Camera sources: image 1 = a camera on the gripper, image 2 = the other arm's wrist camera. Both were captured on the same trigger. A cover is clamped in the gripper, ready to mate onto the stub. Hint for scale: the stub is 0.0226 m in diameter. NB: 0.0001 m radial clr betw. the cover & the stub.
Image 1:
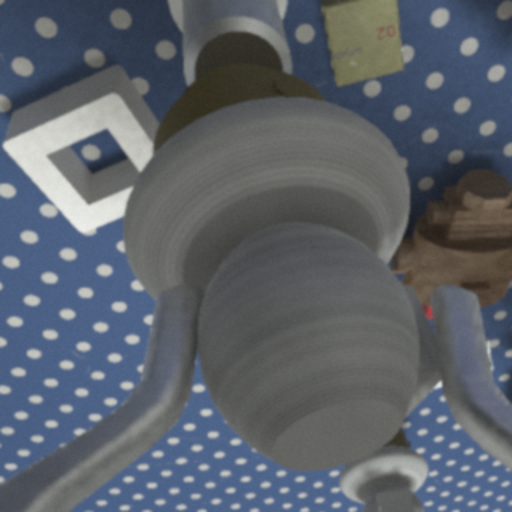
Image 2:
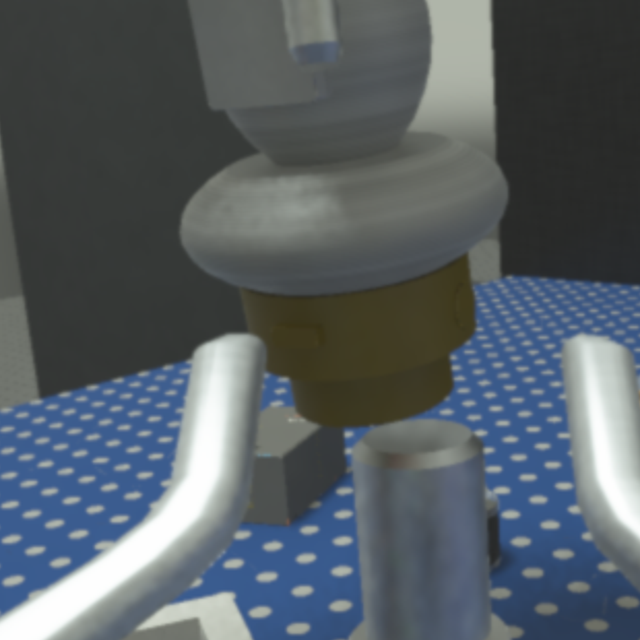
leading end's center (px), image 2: [374, 394]
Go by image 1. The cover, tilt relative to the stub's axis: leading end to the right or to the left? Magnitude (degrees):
left, 6°
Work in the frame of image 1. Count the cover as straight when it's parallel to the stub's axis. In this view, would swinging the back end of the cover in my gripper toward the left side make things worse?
No
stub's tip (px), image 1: [239, 74]
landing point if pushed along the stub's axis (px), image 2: [377, 435]
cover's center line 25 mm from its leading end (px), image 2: [351, 251]
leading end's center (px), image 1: [238, 122]
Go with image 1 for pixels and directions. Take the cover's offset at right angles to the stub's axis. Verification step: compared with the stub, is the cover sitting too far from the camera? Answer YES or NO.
YES
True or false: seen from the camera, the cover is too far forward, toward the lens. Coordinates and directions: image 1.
False
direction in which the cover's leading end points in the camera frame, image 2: [0.13, 0.93, 0.36]
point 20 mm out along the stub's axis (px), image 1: [246, 127]
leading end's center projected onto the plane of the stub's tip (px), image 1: [236, 104]
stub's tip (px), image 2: [416, 435]
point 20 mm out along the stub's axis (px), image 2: [409, 320]
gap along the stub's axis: 7.3 mm
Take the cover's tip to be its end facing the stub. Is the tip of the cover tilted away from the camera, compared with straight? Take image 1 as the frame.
No
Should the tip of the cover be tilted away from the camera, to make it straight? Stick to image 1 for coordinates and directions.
Yes
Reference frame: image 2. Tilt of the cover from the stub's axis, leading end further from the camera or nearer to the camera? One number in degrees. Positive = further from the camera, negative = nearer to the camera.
6
